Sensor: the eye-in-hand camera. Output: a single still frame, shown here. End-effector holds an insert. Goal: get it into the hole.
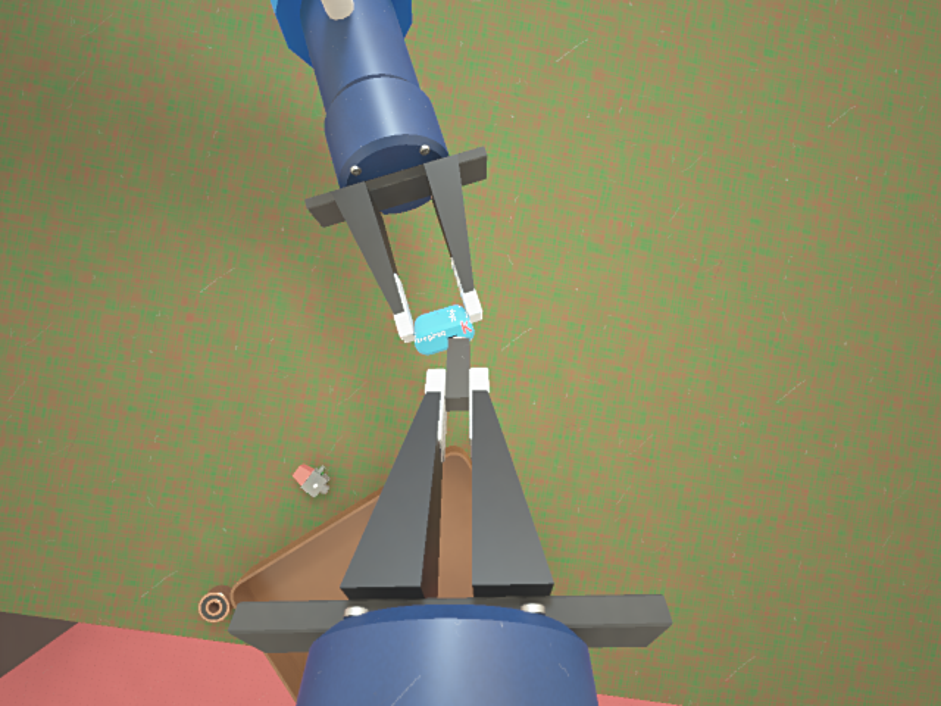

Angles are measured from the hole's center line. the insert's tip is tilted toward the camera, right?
yes

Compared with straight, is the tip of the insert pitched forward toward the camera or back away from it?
The tip is pitched forward toward the camera.

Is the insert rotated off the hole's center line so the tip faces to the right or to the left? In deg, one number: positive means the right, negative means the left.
12

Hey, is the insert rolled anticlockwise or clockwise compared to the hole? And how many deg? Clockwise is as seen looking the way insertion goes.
Can't tell exactly from this view: probably between 30° clockwise and 2° anticlockwise. I'd look again from closer, or from another side.

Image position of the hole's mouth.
(452, 337)

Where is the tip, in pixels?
(459, 337)

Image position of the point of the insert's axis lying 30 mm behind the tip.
(458, 389)

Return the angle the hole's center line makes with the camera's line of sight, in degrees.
20°

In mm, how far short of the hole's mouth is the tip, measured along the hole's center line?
10.2 mm

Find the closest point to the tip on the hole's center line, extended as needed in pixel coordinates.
(454, 345)

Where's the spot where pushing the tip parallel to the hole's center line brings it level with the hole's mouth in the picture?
(457, 329)
